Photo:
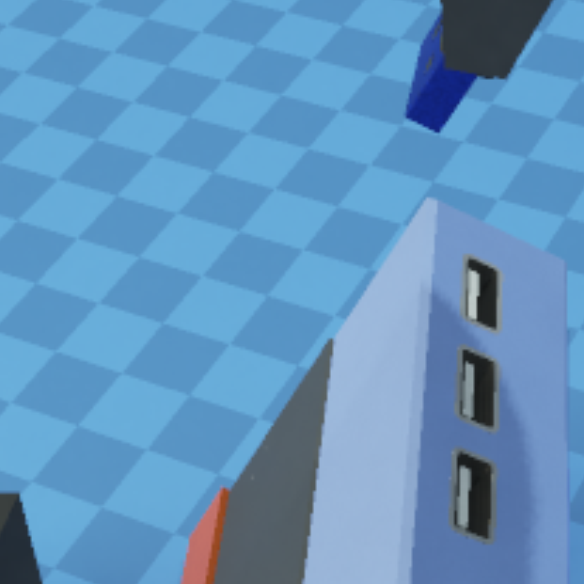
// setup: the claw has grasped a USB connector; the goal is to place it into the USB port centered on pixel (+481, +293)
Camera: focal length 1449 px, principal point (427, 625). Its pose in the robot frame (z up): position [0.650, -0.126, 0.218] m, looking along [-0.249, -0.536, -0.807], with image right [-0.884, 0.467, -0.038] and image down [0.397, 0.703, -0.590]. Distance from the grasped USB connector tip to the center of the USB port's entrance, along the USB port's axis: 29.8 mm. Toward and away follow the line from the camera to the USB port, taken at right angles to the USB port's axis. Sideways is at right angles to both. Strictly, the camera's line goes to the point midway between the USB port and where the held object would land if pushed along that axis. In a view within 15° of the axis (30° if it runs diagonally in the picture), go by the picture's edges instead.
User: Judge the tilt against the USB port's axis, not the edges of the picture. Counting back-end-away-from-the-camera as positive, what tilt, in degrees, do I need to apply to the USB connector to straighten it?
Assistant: 11 degrees
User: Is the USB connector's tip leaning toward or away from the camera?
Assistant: It's leaning away from the camera.
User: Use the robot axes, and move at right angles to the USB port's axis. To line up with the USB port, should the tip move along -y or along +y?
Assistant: +y
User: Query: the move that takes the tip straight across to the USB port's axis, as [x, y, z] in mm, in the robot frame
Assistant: [-22.0, 3.2, -12.0]
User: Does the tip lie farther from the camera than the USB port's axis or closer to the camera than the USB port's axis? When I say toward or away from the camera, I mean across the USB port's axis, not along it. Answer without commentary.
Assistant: closer
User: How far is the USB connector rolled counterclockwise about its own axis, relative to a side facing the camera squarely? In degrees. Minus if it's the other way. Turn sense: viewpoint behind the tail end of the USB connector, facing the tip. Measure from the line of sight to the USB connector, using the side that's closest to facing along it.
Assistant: 14
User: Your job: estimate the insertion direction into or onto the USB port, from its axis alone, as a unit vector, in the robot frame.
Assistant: [0.43, -0.26, -0.86]
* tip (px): (429, 89)
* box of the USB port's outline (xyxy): [464, 256, 498, 330]
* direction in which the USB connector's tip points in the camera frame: [-0.42, 0.35, 0.84]
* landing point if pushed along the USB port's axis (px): (321, 265)
